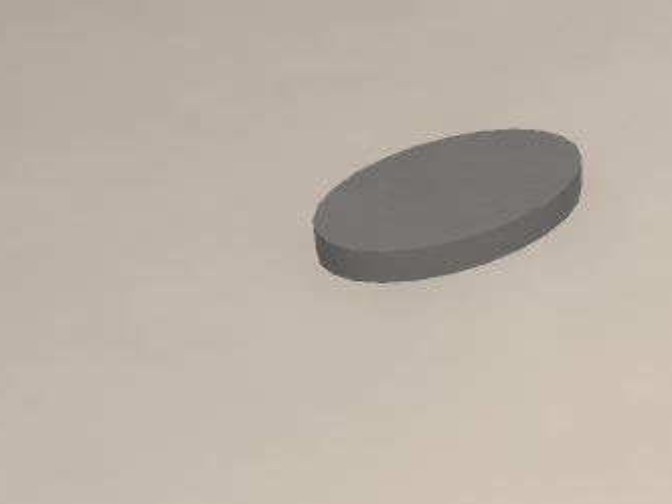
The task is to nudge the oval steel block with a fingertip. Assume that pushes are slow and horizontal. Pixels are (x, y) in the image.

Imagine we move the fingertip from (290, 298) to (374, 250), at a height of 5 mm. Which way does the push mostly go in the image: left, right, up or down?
right

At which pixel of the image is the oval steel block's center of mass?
(450, 203)

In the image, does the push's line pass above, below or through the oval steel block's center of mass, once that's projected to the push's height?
Through it

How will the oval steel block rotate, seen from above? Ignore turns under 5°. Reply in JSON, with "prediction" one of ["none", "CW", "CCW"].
{"prediction": "none"}
